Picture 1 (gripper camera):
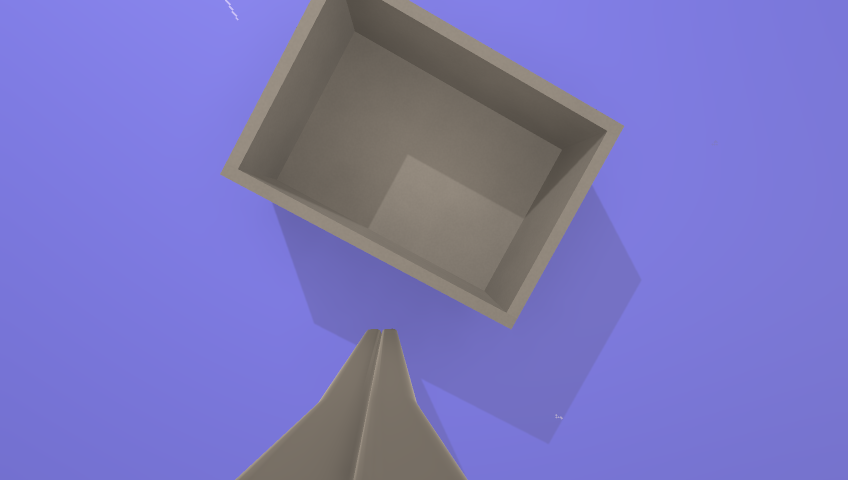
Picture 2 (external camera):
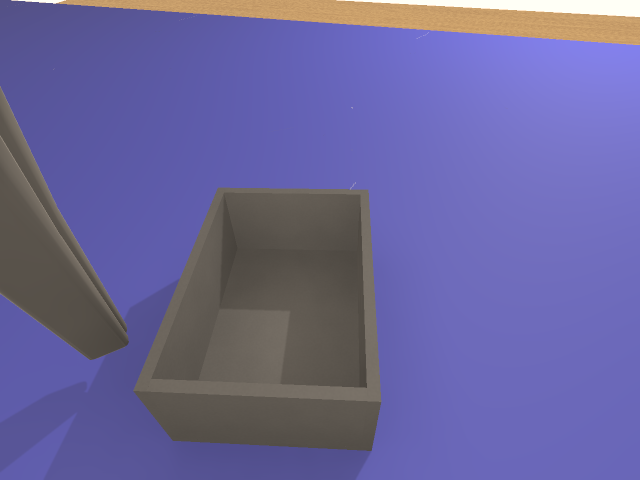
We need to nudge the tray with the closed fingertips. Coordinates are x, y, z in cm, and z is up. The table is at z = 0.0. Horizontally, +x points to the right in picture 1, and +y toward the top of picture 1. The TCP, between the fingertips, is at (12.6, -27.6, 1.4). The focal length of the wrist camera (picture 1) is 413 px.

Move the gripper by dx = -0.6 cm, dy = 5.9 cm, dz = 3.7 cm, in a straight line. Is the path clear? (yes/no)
no

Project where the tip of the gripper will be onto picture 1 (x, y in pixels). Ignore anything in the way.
(350, 184)

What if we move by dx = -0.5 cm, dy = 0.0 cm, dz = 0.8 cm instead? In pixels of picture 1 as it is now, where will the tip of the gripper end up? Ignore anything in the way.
(366, 354)
